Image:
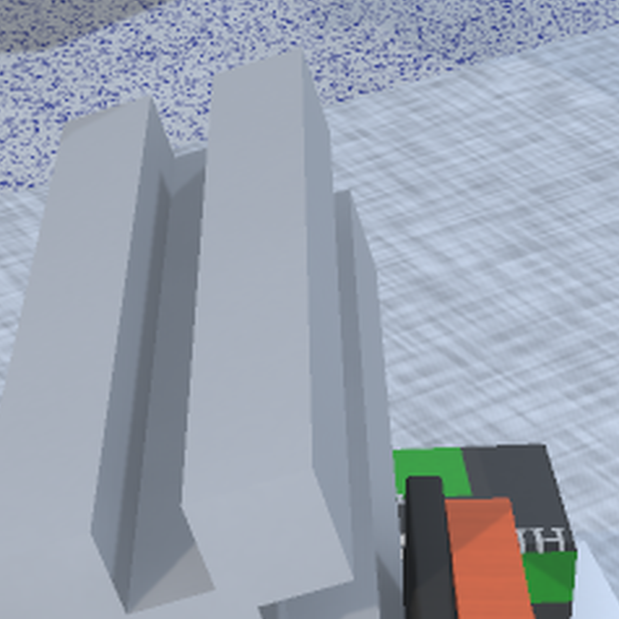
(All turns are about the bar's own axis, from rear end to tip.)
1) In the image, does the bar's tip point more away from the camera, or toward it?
Away
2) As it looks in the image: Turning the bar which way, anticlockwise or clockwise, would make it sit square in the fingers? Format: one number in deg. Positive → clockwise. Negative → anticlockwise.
18
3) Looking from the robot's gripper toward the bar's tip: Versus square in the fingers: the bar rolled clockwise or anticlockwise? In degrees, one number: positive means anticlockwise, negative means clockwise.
18
